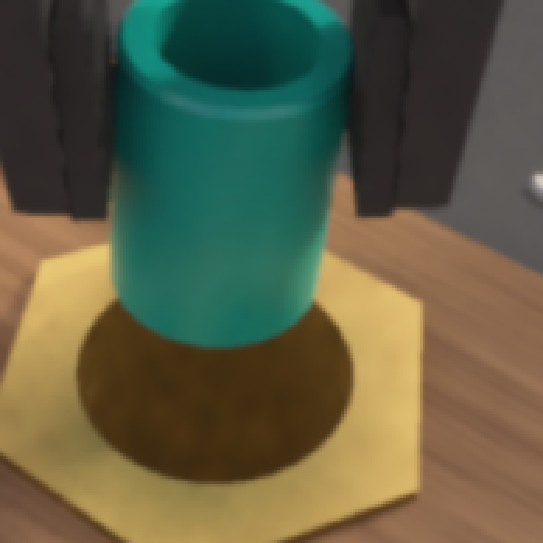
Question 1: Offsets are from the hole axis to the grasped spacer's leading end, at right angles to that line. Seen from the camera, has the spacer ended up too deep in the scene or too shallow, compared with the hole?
Too deep

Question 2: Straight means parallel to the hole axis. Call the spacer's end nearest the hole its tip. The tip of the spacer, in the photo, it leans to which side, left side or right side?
left
